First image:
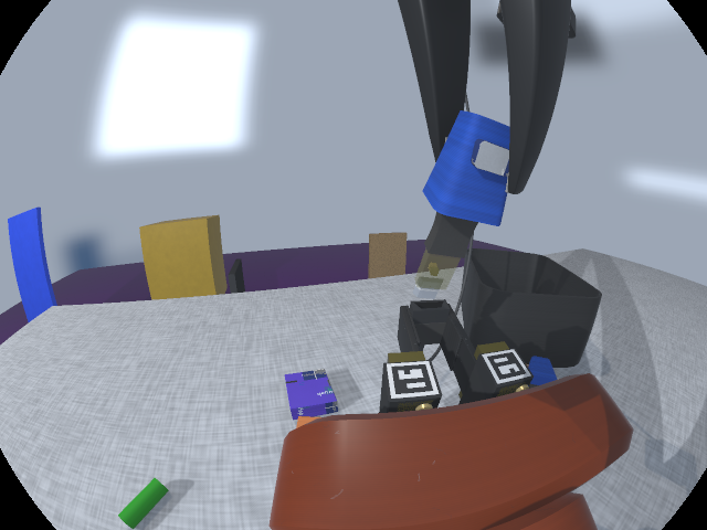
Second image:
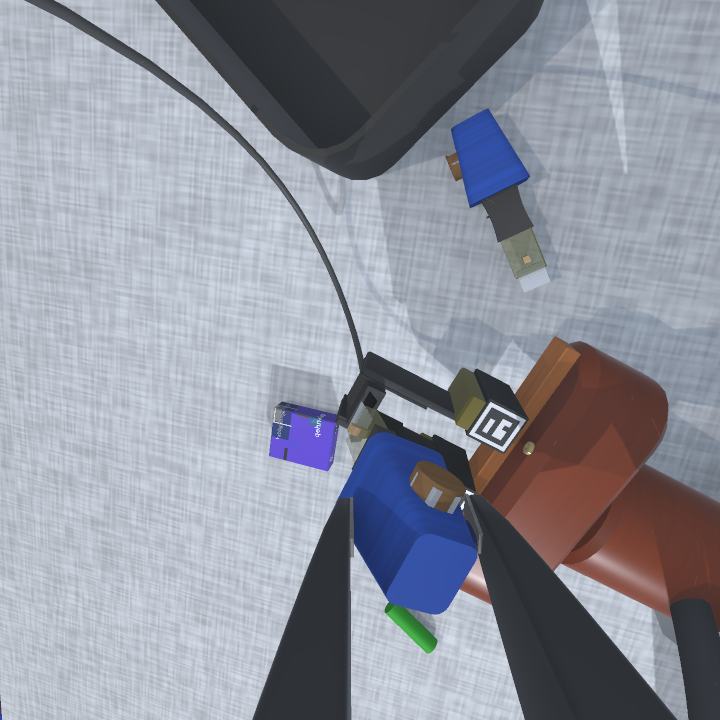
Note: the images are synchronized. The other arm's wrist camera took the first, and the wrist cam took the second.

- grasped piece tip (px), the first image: [425, 296]
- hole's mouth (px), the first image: [430, 305]
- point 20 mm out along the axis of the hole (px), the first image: [437, 270]
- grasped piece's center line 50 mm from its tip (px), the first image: [463, 201]
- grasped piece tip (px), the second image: [357, 416]
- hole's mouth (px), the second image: [366, 409]
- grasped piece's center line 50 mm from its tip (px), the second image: [392, 490]
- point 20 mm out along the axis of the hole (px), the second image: [367, 437]
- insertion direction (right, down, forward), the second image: [-0.02, -0.36, 0.93]
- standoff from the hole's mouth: 3.6 mm
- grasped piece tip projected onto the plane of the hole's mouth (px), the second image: [357, 412]
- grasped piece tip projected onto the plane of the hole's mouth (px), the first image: [424, 302]
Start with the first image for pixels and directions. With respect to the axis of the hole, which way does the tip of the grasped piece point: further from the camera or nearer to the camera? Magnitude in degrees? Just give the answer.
further, 3°
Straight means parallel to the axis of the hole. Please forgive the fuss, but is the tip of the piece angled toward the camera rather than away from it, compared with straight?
No
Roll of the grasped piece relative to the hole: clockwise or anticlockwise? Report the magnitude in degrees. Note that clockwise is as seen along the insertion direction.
0°
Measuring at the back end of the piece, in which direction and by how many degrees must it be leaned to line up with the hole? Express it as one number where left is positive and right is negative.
+11°
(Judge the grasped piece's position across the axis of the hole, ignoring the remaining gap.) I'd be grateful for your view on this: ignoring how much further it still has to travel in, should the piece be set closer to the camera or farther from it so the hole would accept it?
closer
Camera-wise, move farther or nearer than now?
Nearer
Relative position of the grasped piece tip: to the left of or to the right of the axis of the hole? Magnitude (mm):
left, 3.2 mm
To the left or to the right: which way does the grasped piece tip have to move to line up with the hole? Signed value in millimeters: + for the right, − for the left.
+3.2
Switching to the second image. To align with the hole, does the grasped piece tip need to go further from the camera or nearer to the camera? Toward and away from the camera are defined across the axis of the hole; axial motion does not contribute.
nearer
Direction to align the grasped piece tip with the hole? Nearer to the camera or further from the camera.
nearer
